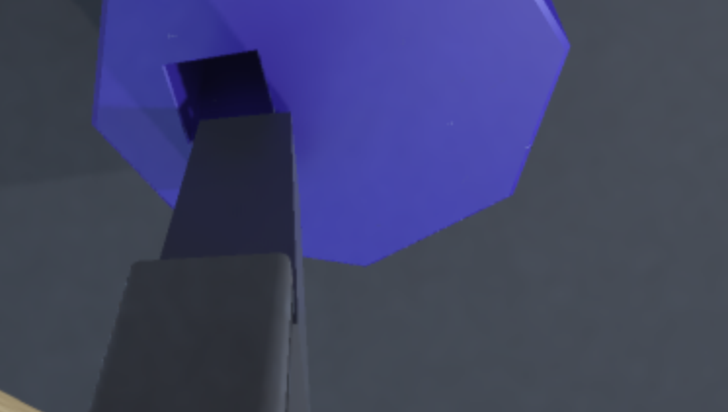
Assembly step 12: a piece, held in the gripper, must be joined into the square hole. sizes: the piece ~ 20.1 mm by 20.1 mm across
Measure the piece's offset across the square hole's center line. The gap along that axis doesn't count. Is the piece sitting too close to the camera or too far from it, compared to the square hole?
Too far
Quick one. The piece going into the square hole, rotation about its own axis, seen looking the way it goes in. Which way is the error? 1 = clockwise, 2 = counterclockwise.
1
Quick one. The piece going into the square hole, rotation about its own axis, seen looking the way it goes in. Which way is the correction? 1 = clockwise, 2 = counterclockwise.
2
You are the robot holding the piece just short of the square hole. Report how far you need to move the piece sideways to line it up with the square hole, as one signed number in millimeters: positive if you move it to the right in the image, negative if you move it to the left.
-8.1 mm
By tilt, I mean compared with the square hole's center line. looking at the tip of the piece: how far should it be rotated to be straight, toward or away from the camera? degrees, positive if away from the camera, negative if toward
-18°
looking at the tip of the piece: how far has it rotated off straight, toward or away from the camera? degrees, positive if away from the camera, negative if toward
+18°
